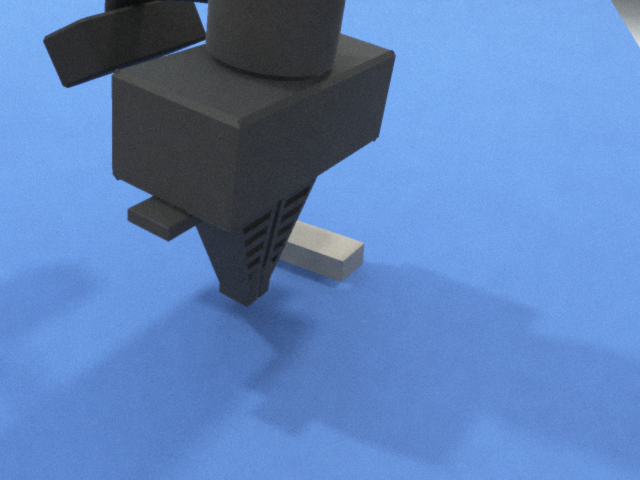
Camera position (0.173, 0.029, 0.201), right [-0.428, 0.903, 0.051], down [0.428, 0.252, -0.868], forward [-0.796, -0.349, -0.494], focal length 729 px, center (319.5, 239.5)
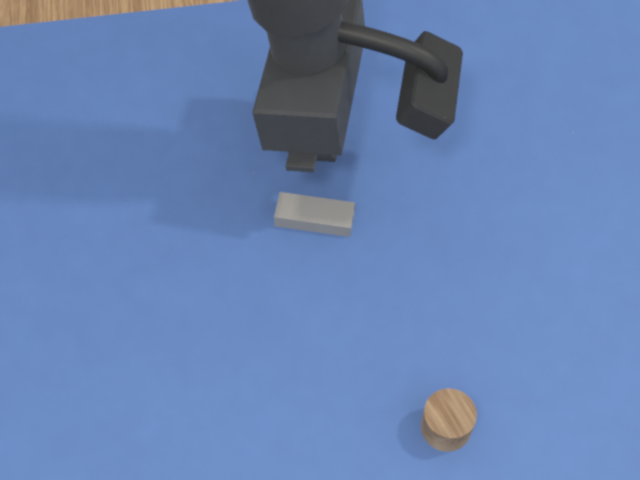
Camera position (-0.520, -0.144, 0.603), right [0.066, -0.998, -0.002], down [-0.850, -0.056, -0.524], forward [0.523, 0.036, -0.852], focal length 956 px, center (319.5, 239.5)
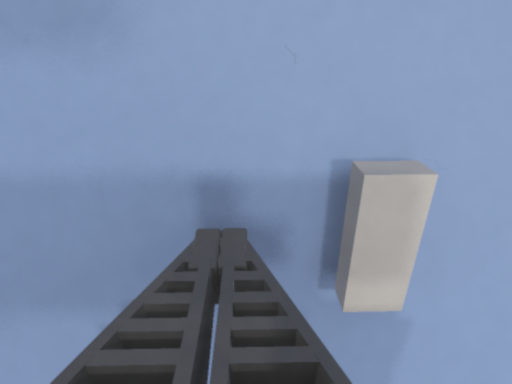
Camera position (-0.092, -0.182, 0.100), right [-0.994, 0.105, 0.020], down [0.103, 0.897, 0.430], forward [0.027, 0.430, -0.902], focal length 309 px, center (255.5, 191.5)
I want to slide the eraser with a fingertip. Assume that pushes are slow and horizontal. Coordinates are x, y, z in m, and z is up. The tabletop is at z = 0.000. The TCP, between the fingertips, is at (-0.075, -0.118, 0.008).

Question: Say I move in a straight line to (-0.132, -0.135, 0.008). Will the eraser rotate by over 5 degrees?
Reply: Yes

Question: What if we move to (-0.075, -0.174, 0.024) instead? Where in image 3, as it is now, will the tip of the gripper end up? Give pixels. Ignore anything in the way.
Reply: (181, 90)

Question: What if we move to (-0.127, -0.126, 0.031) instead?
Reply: (398, 253)
